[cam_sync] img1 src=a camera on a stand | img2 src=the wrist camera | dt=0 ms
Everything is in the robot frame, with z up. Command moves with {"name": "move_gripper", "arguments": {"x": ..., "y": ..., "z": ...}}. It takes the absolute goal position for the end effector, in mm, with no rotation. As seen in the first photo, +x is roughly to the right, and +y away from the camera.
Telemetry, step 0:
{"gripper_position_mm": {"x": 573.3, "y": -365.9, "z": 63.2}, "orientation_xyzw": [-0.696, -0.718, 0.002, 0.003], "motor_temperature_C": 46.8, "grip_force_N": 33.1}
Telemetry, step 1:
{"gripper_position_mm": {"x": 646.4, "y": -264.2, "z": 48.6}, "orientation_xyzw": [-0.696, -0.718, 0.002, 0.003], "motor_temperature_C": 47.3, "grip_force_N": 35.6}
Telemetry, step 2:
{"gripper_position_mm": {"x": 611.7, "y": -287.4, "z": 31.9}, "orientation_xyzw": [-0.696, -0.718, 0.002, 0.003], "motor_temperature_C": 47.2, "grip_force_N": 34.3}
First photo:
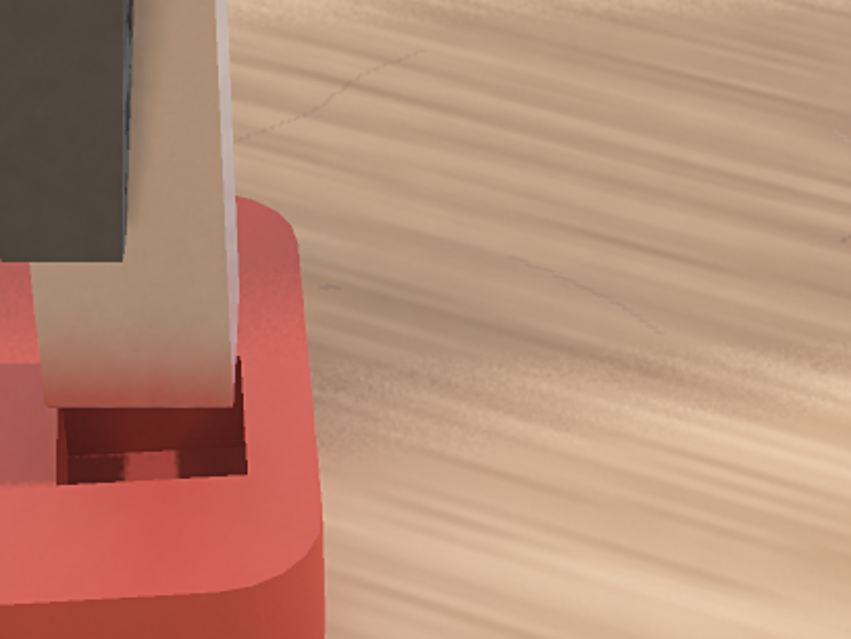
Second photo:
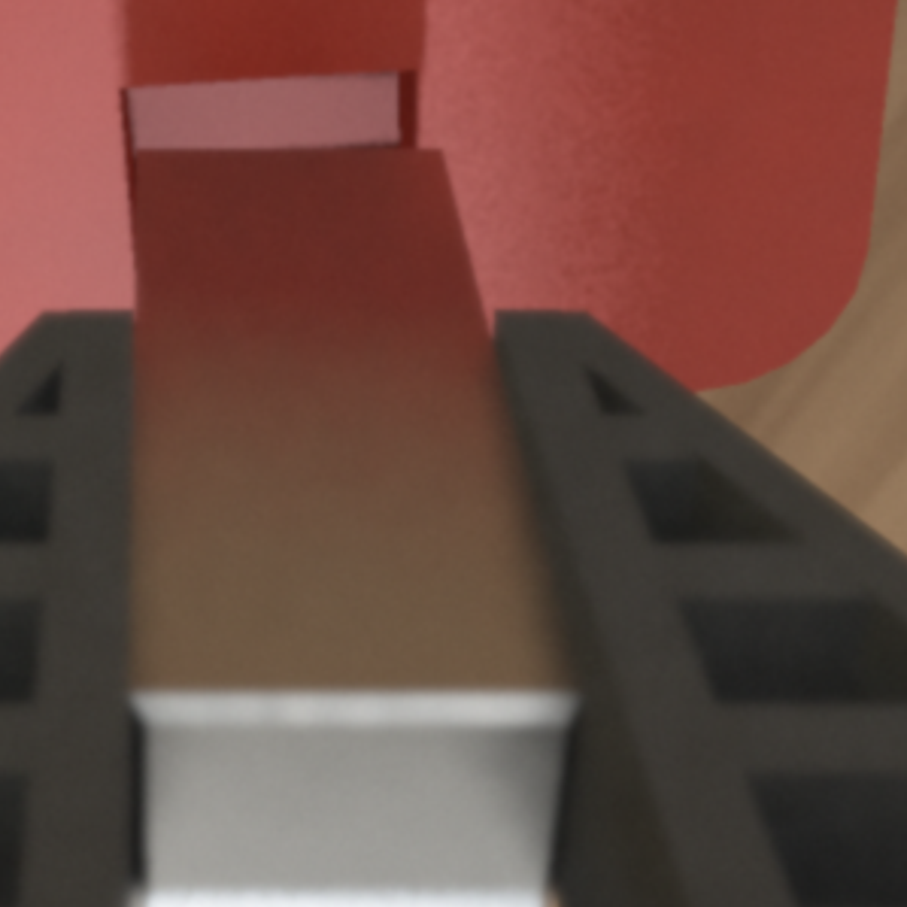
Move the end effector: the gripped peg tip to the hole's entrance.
{"name": "move_gripper", "arguments": {"x": 611.8, "y": -287.6, "z": 23.8}}

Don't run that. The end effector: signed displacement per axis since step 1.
{"x": -34.7, "y": -23.2, "z": -16.7}

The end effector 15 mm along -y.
{"name": "move_gripper", "arguments": {"x": 611.7, "y": -302.4, "z": 31.9}}
